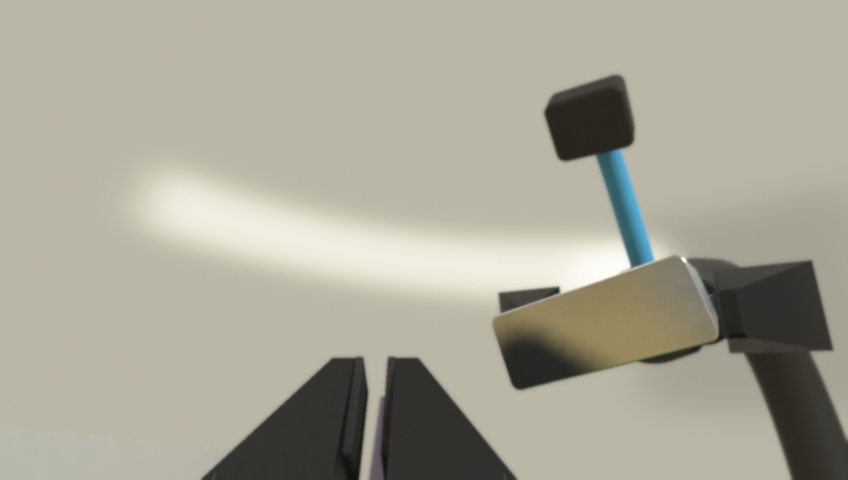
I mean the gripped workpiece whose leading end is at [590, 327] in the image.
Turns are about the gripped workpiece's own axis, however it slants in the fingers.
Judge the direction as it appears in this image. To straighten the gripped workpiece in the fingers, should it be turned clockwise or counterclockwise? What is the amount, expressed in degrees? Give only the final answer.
Clockwise, 13°
